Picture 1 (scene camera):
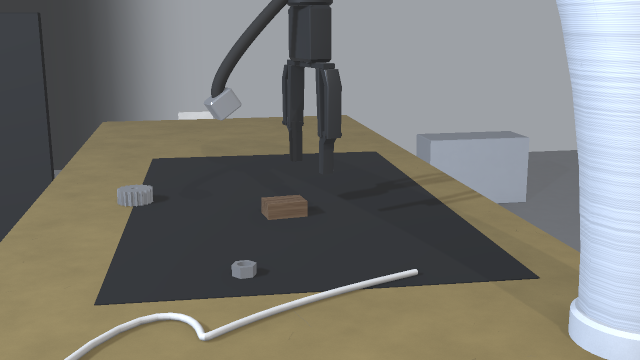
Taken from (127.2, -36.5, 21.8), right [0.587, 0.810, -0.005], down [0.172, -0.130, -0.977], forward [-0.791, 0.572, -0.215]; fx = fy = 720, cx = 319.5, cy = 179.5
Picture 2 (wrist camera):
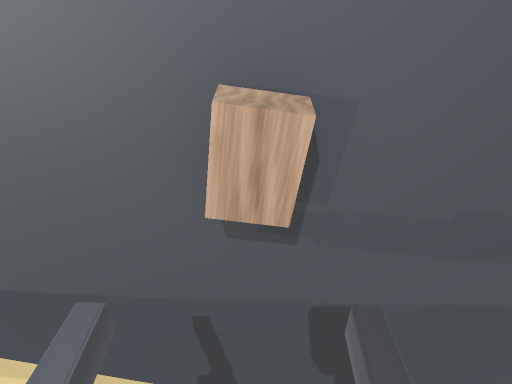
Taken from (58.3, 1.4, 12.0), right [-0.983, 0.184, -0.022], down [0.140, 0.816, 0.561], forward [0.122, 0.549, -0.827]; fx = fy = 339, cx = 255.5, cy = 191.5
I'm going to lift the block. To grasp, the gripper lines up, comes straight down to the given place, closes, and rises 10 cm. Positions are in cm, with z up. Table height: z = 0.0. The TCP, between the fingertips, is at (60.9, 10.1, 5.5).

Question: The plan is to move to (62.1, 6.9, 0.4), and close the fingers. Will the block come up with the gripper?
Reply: No.
